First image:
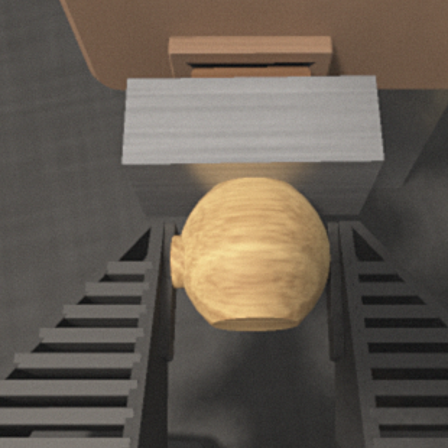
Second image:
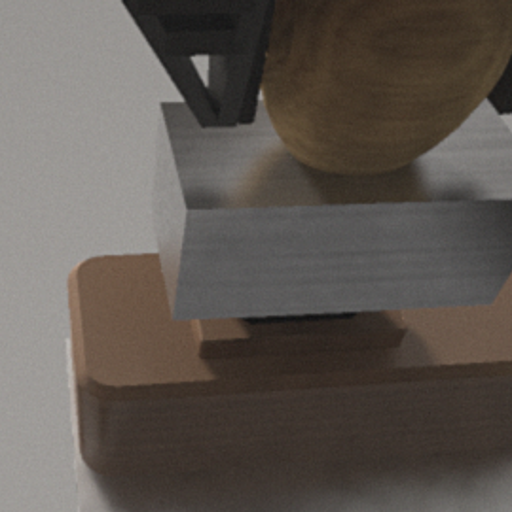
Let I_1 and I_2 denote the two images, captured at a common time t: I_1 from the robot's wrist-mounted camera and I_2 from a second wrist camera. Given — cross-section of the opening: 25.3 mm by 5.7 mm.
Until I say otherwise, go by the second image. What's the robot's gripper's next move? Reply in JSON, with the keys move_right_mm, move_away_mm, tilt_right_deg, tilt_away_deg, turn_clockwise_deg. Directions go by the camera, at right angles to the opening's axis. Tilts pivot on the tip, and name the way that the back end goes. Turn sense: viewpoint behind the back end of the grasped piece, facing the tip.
{"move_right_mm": 0.0, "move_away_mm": 0.0, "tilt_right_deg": -1, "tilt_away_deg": 0, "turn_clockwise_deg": 0}
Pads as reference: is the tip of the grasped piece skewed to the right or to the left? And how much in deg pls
0.9 degrees left
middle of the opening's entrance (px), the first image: (250, 72)
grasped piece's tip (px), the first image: (250, 75)
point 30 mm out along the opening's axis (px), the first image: (251, 210)
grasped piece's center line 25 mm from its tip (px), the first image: (252, 189)
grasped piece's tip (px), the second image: (298, 304)
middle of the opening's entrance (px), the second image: (297, 308)
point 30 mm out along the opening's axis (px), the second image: (356, 115)
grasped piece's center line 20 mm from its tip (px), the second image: (336, 188)
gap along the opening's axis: 0.7 mm
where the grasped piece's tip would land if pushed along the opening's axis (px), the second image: (297, 308)
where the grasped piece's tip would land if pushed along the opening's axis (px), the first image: (250, 72)
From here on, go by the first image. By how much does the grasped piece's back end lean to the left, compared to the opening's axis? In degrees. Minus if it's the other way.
-0.6
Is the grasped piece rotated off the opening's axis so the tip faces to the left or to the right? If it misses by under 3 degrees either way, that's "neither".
neither
